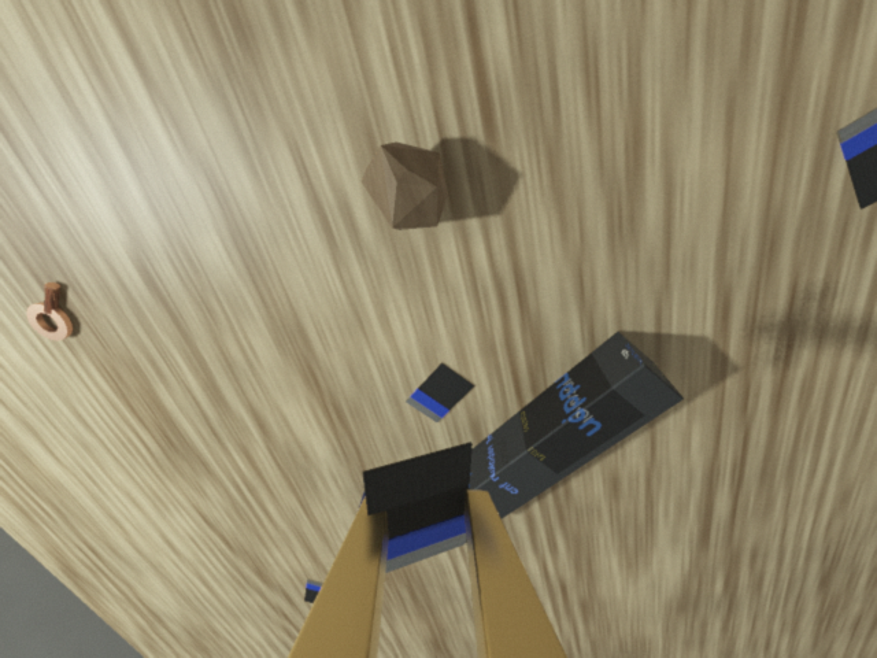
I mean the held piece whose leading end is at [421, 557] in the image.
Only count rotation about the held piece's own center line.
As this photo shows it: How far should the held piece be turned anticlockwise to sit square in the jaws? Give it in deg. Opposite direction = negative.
-19

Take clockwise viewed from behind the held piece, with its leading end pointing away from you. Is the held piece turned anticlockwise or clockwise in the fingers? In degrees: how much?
19° anticlockwise

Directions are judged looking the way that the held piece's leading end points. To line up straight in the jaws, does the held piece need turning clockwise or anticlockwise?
Clockwise

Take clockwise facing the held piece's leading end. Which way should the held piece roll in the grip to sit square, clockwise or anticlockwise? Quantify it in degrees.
19° anticlockwise

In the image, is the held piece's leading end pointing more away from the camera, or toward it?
Away
